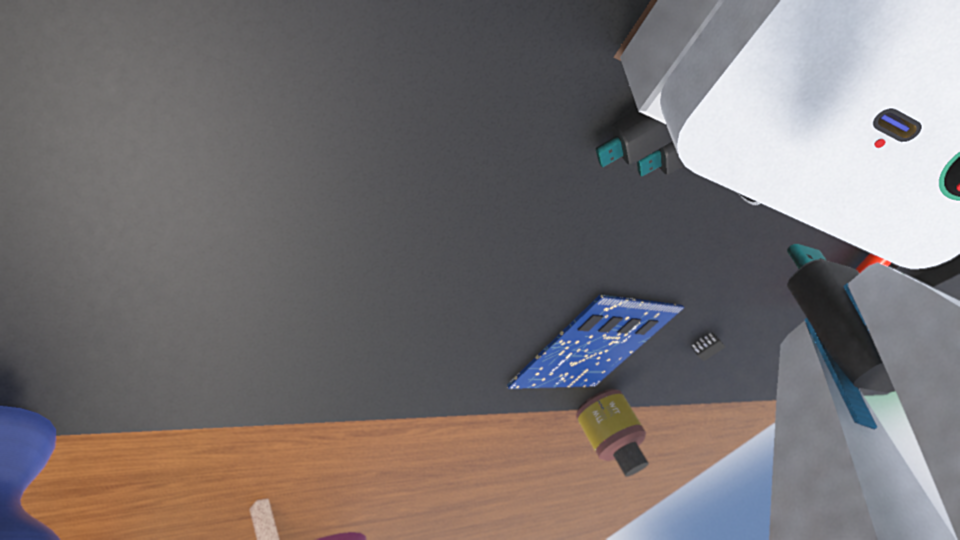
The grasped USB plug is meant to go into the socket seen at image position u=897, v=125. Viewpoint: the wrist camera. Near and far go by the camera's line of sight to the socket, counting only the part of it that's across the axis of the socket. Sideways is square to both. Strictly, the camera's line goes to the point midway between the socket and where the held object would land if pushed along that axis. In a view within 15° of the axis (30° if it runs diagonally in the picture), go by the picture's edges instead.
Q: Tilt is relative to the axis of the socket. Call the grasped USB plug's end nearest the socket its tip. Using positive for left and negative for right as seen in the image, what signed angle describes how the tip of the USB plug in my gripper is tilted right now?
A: 3°
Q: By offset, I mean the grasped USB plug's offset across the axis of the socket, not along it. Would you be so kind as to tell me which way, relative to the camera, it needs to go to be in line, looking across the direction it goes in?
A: Toward the camera
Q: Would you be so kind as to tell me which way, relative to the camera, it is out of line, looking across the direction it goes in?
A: Away from the camera
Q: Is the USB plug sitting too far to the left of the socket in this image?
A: Yes
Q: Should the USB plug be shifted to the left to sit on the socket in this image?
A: No
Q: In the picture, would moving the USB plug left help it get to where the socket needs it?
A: No
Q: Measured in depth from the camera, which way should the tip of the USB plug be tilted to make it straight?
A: Away from the camera
